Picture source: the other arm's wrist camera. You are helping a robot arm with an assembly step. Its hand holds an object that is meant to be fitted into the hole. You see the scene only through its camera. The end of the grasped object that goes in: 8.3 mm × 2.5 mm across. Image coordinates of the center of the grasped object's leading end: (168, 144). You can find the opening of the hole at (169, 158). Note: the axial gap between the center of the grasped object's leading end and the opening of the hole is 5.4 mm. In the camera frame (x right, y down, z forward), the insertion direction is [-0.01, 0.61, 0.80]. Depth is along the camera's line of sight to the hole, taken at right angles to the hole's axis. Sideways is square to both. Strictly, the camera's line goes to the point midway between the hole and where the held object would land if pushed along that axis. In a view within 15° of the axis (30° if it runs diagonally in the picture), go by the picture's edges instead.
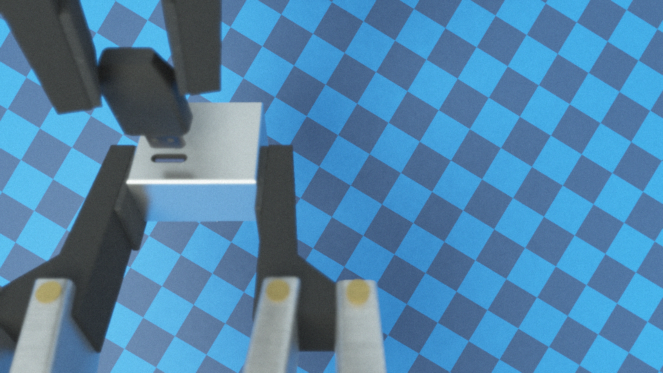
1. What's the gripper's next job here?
Swing the object's rear end 4 degrees right and 3 degrees to the far side, pivoting on its tip. Twist it 3 degrees counterclockwise, as seen from its rear end. Move the object 0.8 mm left and 1.1 mm to the far side. Then push it straight in.
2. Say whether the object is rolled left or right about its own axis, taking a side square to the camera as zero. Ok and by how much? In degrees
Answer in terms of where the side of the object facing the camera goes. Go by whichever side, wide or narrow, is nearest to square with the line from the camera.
Left, 31 degrees
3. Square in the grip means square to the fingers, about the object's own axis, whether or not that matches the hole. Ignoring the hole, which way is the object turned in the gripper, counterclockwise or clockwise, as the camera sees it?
It's turned clockwise in the gripper.
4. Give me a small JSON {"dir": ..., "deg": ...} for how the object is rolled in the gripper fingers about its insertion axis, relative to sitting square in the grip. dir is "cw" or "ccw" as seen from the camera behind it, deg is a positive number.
{"dir": "cw", "deg": 20}
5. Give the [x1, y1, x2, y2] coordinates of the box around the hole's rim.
[150, 153, 187, 162]
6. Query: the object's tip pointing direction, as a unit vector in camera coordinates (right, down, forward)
[0.03, 0.55, 0.84]
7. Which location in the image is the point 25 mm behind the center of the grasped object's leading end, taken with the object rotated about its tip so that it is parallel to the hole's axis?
(137, 55)
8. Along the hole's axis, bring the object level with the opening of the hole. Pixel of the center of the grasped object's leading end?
(173, 160)
